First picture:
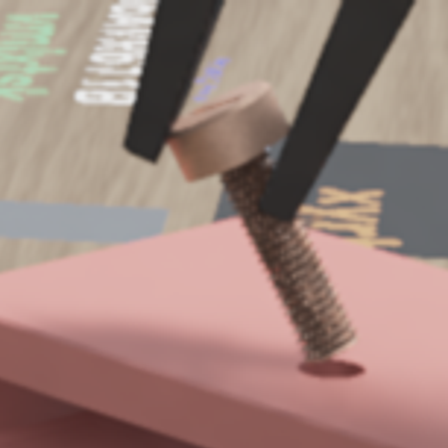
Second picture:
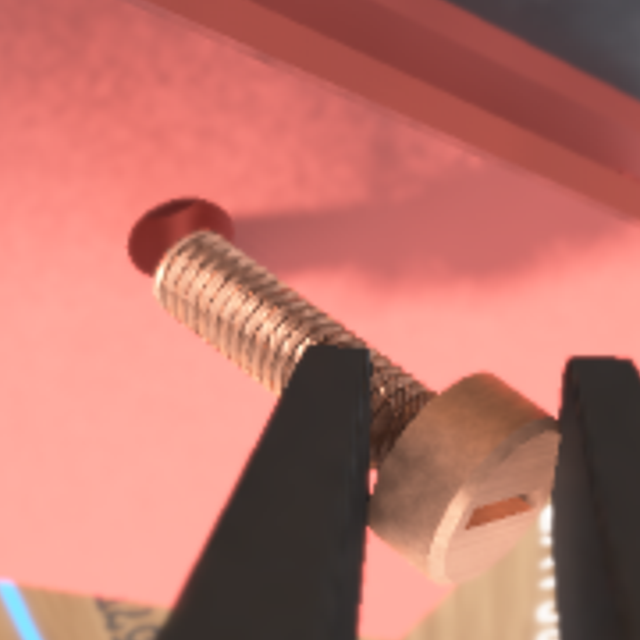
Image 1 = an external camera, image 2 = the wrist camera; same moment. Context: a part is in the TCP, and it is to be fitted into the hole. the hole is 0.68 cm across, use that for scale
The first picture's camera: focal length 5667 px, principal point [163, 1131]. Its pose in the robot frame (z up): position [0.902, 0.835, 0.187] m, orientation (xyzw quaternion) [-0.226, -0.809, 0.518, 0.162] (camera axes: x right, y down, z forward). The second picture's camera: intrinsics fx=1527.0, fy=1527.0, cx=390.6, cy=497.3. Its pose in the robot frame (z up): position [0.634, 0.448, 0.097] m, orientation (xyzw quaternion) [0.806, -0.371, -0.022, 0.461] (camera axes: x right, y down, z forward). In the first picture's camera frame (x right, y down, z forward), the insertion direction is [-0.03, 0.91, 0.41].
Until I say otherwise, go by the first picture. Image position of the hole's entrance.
[331, 368]
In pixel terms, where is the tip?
[334, 351]
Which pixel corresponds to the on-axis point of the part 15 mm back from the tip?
[267, 213]
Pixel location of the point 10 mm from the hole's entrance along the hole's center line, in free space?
[335, 268]
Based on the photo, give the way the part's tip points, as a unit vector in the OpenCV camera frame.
[0.44, 0.85, 0.29]
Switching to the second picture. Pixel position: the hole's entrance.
[181, 240]
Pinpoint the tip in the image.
[187, 269]
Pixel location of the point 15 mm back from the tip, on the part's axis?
[357, 397]
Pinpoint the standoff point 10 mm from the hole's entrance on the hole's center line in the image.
[219, 353]
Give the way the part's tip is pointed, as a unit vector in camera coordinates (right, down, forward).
[-0.72, -0.56, 0.40]
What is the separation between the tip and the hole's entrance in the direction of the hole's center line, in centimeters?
0.14
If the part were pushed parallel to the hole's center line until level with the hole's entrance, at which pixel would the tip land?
[181, 253]
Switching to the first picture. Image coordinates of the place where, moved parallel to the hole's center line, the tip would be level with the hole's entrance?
[333, 365]
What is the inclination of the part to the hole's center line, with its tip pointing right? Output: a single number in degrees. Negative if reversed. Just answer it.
+28
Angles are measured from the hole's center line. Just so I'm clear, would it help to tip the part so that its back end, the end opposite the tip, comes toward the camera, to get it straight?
Yes
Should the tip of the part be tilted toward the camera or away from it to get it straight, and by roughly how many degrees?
Away from the camera, 4°
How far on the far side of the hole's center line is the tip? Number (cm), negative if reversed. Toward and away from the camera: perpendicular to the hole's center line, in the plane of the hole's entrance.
+0.11
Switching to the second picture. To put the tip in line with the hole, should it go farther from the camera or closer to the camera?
Closer
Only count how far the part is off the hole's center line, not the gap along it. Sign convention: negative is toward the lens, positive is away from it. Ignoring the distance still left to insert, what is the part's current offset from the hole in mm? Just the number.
1.1
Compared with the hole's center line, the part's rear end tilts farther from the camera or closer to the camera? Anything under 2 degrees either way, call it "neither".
Farther
